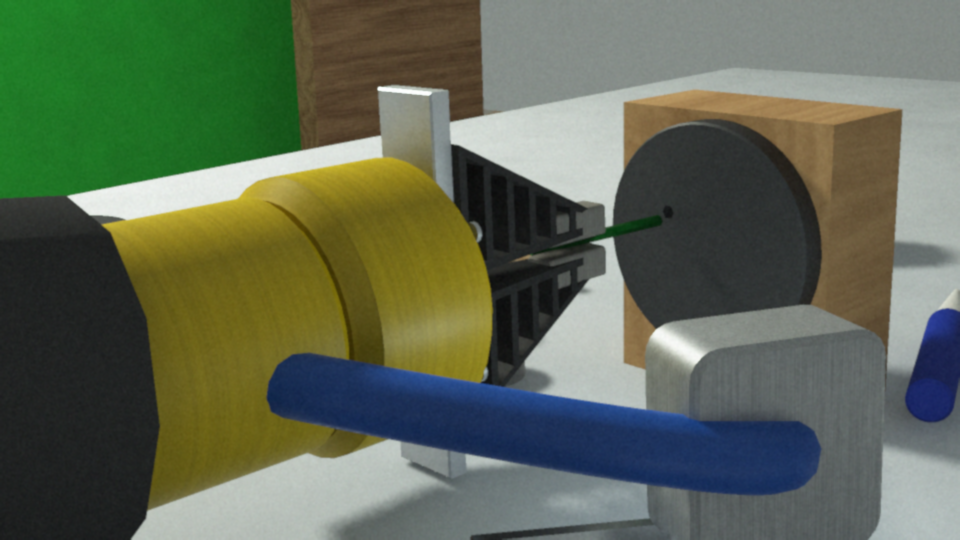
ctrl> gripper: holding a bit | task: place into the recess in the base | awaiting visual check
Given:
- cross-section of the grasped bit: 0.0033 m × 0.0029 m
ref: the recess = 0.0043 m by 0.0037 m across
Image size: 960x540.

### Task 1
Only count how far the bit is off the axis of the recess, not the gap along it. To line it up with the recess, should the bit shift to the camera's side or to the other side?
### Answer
the camera's side
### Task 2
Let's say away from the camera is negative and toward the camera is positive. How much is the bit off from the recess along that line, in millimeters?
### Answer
-1.6 mm
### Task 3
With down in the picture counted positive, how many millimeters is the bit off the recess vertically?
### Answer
1.6 mm
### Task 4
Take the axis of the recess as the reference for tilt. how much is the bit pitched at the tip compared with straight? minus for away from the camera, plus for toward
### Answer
+17°
